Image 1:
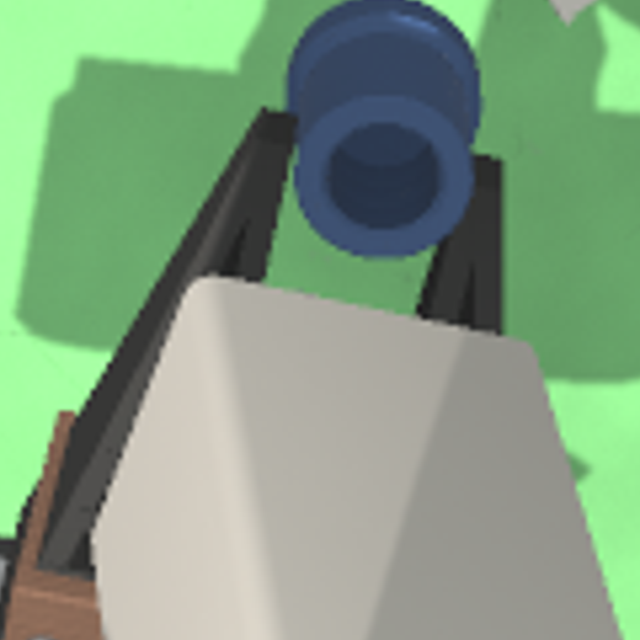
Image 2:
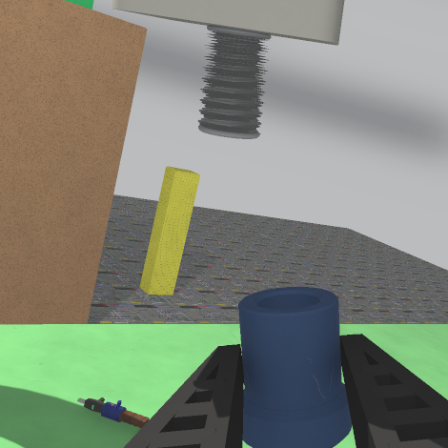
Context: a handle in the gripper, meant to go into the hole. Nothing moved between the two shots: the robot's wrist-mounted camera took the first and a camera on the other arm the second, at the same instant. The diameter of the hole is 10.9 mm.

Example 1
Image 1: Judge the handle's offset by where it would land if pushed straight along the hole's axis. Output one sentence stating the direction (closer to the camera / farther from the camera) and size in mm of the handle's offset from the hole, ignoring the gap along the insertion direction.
The handle is 1.7 mm farther from the camera.
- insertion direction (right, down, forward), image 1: [0.00, -0.51, 0.86]
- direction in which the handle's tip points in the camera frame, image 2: [-0.14, 0.94, 0.31]
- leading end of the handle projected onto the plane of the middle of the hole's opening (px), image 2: (241, 307)
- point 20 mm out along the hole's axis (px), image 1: (384, 275)
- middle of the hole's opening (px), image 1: (383, 180)
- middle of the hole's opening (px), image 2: (288, 299)
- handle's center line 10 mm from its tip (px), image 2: (235, 67)
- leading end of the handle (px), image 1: (287, 334)
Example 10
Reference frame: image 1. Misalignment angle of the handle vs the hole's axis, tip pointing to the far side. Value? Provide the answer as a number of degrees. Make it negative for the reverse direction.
-9
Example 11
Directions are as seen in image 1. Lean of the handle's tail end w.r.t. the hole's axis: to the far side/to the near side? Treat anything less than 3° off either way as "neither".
far side
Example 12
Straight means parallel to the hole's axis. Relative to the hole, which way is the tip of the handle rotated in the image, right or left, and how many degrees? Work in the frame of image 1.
Left, 9 degrees
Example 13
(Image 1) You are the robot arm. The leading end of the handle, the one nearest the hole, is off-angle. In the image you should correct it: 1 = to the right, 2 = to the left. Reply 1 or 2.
1
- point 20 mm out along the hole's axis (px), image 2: (281, 182)
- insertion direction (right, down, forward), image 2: [0.05, 0.98, 0.21]
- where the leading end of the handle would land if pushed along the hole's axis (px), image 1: (296, 194)
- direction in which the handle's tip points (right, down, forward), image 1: [-0.15, -0.63, 0.76]
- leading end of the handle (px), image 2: (228, 133)
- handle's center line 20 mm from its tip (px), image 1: (318, 487)
